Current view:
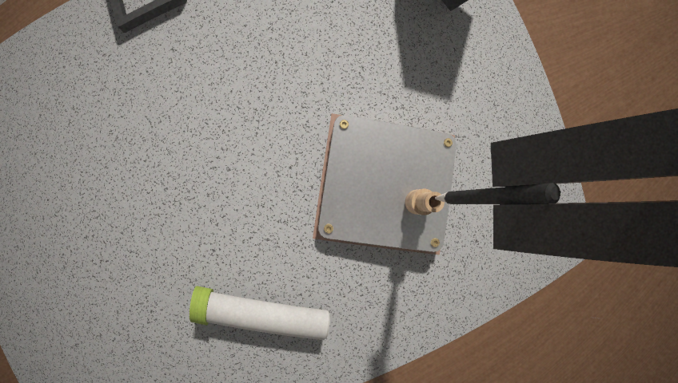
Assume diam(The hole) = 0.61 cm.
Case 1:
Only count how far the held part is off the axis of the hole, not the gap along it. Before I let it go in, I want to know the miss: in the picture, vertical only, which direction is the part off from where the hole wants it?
Up

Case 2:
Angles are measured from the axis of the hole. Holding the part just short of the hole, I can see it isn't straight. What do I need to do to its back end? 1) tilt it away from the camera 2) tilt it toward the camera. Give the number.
2

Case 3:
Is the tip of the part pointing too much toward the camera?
Yes

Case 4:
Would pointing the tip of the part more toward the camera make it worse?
Yes
